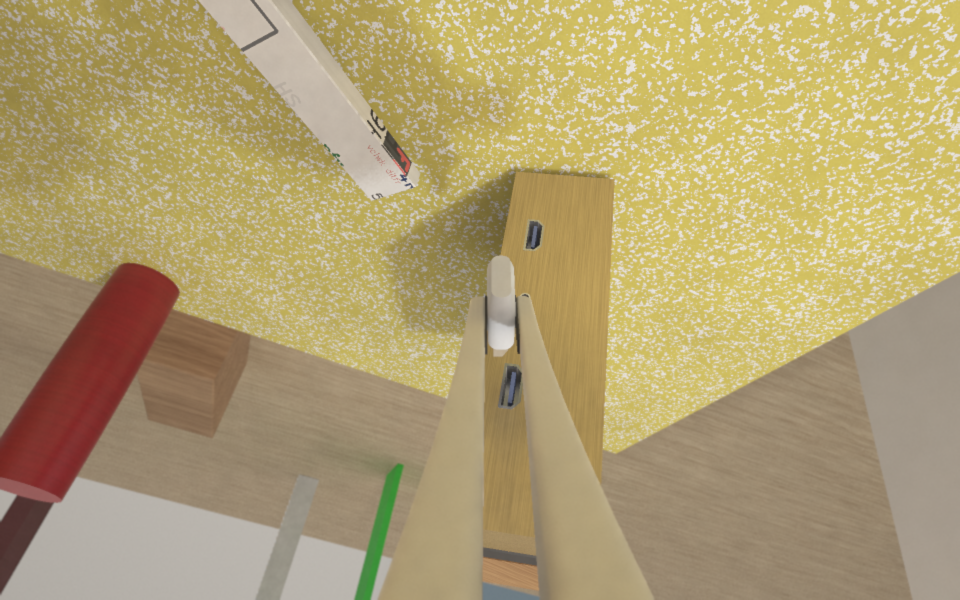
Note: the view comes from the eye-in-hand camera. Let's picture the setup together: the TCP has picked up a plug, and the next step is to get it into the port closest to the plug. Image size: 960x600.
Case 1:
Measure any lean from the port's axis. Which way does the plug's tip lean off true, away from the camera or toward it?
Away

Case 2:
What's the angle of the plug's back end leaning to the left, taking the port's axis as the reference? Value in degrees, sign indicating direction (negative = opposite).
-1.3

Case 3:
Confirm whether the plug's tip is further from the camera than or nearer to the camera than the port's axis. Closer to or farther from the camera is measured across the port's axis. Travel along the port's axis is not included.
Further

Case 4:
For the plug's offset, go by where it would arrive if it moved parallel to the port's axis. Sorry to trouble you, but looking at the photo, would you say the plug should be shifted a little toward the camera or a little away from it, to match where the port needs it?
toward

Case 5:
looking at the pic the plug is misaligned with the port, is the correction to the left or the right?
to the right

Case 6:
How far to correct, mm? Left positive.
-3.4 mm

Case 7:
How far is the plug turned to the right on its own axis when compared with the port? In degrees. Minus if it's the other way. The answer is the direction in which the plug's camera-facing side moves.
9.1

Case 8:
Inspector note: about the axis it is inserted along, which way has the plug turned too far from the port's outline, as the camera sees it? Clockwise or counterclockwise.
counterclockwise
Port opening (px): (511, 386)
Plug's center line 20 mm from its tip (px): (500, 299)
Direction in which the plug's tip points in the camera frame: [0.02, 0.57, 0.82]
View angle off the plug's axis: 31.2 deg
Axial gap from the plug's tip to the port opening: 17.9 mm
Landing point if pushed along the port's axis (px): (501, 365)
